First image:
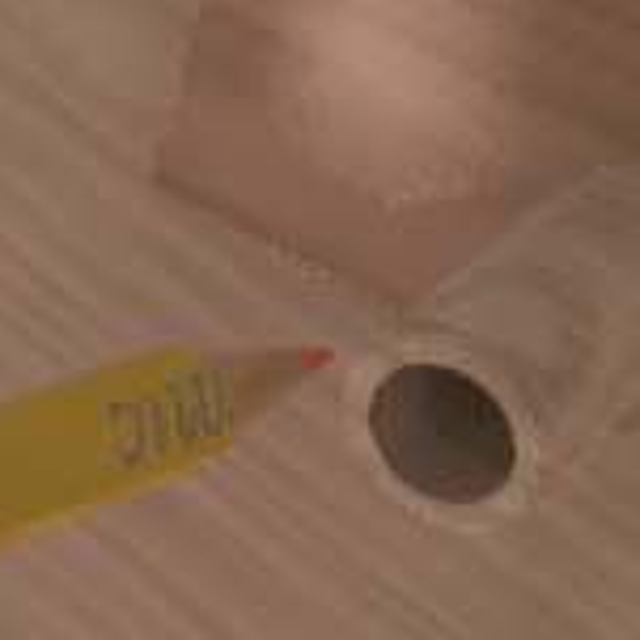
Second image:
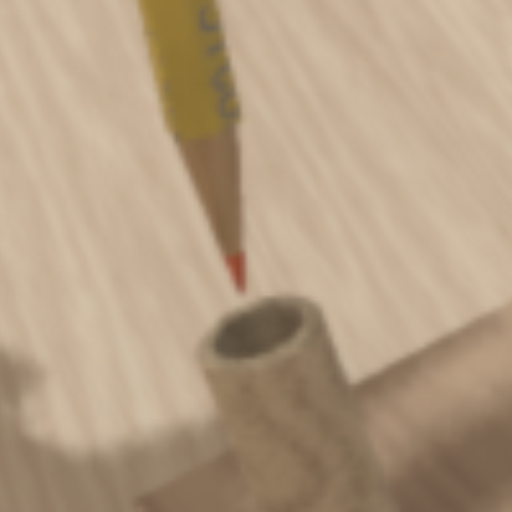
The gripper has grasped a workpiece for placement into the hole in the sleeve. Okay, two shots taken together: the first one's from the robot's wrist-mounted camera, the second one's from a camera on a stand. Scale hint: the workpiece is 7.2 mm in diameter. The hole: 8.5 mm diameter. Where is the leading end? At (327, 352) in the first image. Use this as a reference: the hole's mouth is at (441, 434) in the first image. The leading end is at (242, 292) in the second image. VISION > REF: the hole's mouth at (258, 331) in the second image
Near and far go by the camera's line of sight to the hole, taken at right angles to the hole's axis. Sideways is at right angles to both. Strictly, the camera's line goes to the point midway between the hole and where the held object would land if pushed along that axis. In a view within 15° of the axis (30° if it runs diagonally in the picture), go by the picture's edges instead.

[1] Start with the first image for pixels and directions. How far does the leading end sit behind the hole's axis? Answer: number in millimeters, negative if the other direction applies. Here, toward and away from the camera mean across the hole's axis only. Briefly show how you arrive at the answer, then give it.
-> The first image: leading end at (327, 352), hole at (441, 434)
The second image: leading end at (242, 292), hole at (258, 331)
Let g be the gap along the axis, d the offset away from the first image's camera, and s the offset downward in the first image
s ≈ -7.2 mm
In the first image it looks 1.2 mm out along the axis: 0.58 g + 0.82 d + 0.02 s = 1.2
In the second image it looks 3.8 mm out along the axis: 0.87 g + 0.09 d - 0.48 s = 3.8
Solving: g = 0.2 mm, d = 1.5 mm
So: 1.5
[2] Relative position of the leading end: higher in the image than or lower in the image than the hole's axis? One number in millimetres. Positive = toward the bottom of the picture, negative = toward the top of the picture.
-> -7.2
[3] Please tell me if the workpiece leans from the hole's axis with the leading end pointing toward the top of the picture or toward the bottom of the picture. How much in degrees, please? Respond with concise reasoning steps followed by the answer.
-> Leading end at (327, 352)
30 mm back along its center line: (44, 458)
If it were straight, that would be at (72, 571)
The difference has a component of 102.4 px toward the top of the picture
At about 20.25 px/mm, that's 102.4 / 20.25 = 5.1 mm
Its tail end leans asin(5.1 / 30) = 10° that way, so its leading end points toward the bottom of the picture
So: 10° down
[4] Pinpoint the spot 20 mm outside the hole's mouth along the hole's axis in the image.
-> (280, 582)
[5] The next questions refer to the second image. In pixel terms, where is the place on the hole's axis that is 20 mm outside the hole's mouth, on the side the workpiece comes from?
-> (185, 143)
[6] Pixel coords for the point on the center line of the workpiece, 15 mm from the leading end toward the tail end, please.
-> (207, 139)
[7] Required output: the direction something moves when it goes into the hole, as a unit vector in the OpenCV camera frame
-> [0.29, 0.87, 0.40]
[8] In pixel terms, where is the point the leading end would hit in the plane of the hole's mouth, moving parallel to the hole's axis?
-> (242, 294)
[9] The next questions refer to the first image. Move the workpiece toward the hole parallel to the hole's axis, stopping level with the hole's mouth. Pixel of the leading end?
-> (329, 351)
